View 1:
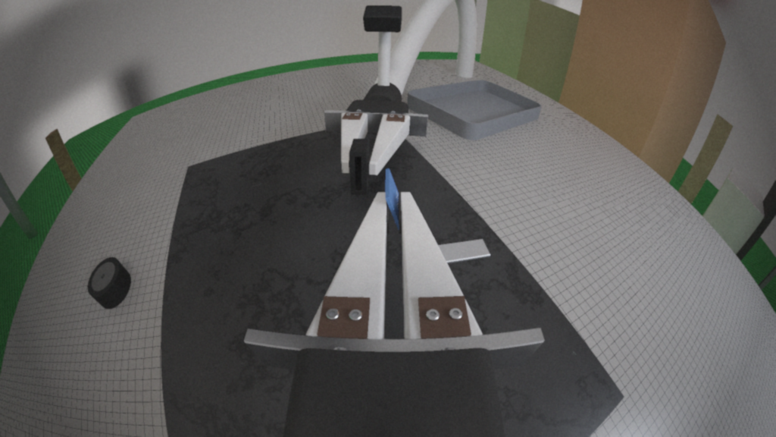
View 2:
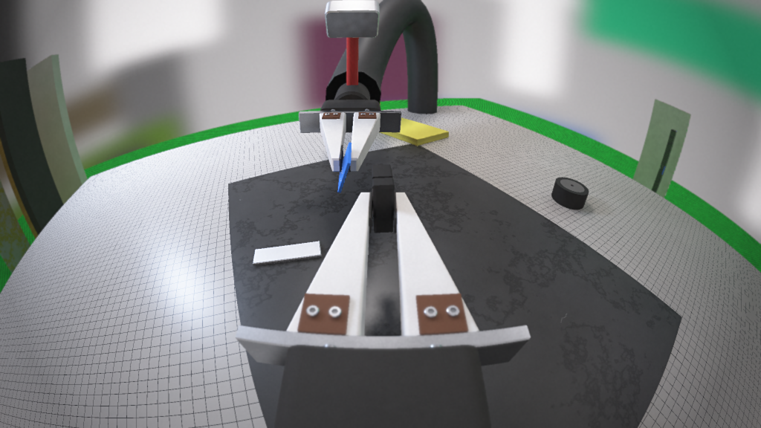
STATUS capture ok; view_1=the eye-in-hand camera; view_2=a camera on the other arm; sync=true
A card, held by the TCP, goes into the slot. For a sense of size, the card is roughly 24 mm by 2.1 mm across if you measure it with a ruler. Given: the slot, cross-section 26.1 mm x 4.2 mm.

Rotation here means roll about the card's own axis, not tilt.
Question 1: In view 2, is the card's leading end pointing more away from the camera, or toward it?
Toward
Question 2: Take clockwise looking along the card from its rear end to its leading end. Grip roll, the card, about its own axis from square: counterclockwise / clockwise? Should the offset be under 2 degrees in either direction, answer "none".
Counterclockwise
